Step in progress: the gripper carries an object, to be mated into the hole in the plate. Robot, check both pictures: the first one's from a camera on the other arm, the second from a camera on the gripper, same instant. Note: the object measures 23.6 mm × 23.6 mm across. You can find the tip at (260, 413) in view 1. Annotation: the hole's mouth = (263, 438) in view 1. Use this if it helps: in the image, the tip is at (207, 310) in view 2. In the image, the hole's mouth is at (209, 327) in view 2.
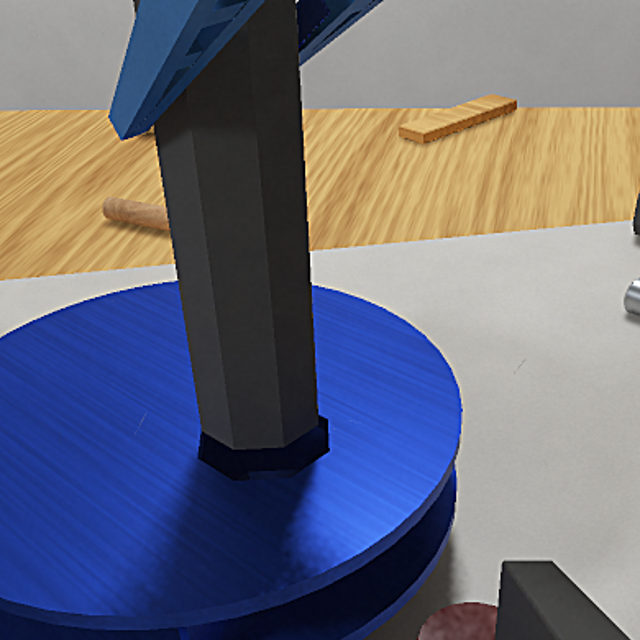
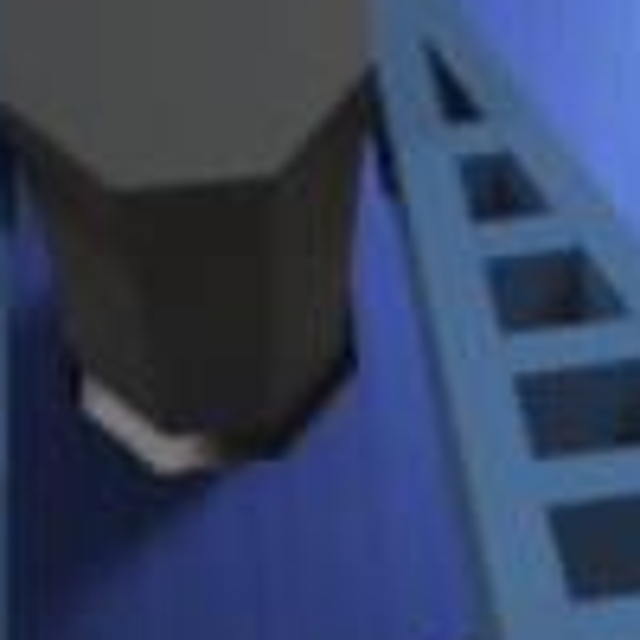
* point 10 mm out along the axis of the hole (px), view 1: (259, 398)
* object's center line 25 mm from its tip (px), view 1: (249, 304)
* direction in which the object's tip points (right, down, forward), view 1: [0.09, 0.78, 0.62]
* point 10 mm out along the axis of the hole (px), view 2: (206, 302)
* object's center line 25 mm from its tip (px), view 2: (201, 240)
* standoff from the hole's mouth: 6.2 mm
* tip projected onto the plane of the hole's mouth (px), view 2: (209, 325)
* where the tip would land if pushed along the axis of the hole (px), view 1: (263, 438)
